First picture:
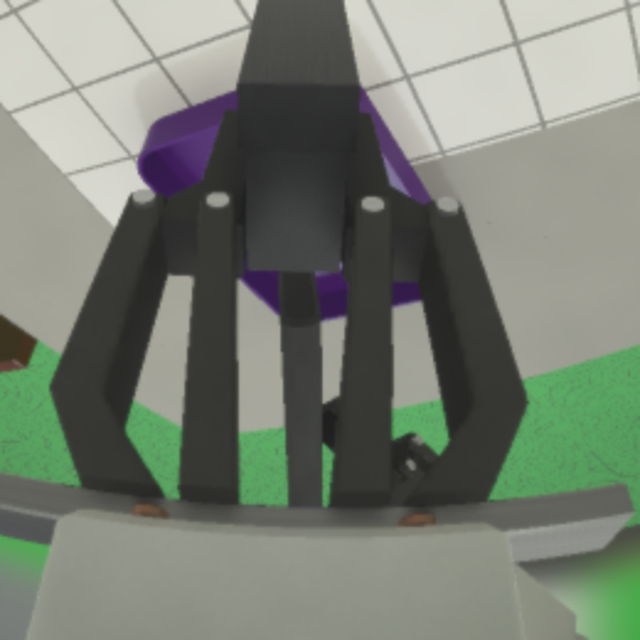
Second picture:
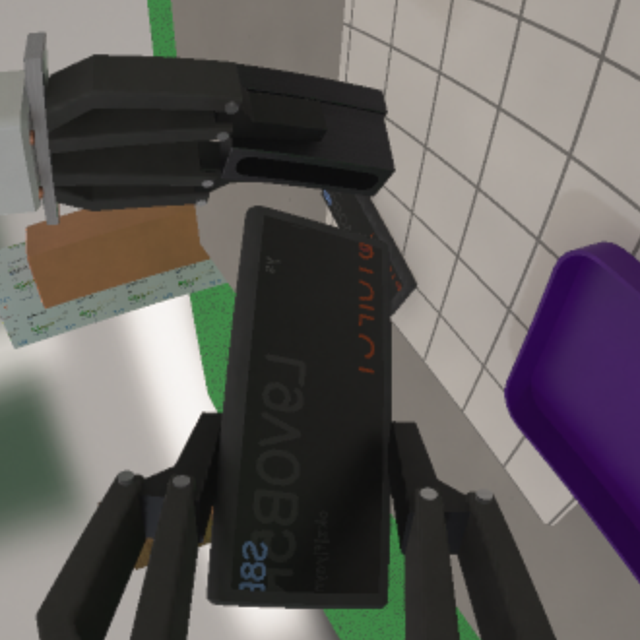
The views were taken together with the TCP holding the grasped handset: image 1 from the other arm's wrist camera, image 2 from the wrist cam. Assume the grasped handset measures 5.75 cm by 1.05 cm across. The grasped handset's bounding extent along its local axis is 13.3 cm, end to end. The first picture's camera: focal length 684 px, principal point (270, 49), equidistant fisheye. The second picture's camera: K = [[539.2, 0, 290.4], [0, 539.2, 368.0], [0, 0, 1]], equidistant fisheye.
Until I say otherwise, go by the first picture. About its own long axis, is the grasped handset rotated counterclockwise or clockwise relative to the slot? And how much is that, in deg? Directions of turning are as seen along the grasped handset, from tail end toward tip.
Clockwise, 4 deg
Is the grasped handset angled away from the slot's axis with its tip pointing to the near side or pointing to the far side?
Far side
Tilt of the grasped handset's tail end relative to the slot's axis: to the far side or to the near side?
Near side
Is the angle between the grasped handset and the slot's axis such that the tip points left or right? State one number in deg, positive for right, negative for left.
-3
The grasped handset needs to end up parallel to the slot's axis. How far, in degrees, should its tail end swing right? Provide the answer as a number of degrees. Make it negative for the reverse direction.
-3
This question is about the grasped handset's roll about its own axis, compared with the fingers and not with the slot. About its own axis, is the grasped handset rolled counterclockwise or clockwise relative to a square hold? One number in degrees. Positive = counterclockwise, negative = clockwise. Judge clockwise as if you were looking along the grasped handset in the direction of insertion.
-22
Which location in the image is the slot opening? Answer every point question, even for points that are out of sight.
(295, 193)
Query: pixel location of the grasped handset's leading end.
(295, 267)
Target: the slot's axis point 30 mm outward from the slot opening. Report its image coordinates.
(292, 281)
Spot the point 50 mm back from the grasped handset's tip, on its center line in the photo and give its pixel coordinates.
(300, 401)
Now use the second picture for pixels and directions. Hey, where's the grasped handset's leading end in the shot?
(319, 228)
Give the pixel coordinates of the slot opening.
(309, 173)
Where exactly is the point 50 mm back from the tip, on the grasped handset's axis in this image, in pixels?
(314, 350)
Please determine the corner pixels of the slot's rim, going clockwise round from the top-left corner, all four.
(240, 155), (382, 175), (369, 191), (232, 174)
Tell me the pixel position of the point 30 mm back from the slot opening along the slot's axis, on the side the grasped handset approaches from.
(316, 238)
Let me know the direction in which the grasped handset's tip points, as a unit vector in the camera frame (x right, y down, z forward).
[0.06, -0.93, 0.36]
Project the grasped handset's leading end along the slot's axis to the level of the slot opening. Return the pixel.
(313, 173)
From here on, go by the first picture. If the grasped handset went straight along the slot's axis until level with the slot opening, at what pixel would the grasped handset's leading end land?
(298, 190)
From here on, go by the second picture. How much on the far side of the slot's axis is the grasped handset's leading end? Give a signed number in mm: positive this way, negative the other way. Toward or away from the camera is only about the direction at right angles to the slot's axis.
0
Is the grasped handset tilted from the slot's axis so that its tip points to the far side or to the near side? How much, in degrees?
Far side, 7 deg
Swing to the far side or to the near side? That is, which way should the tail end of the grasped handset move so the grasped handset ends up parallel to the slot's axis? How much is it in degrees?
Far side, 7 deg
